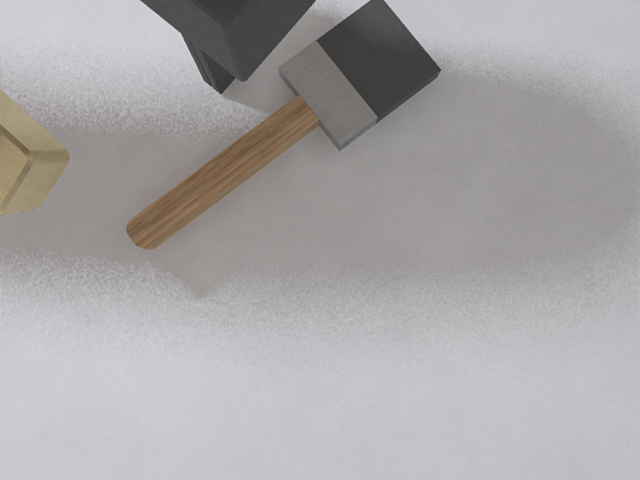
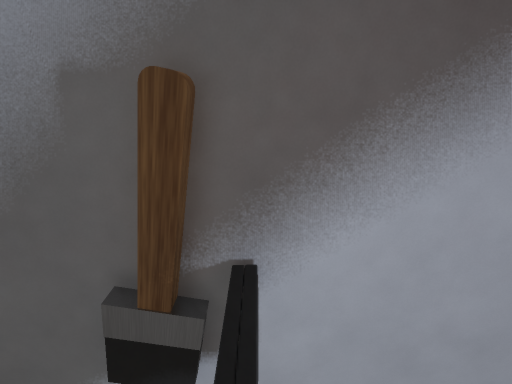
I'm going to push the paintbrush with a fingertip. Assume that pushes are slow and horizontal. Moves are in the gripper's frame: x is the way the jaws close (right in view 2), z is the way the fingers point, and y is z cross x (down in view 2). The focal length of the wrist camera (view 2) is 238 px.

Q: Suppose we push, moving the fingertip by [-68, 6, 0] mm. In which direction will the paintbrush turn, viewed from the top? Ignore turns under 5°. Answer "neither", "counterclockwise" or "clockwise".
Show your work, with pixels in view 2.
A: The push goes from [245, 279] to [126, 290].
In view 2, it goes mostly left.
The center of mass is at [158, 300].
The push's line passes above the center of mass.
Pushing left, above the center of mass, turns it counterclockwise.
Answer: counterclockwise

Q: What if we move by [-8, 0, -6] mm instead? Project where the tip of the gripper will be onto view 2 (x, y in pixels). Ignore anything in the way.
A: [229, 287]

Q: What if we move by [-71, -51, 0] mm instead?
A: [90, 197]

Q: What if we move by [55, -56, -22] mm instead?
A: [384, 200]
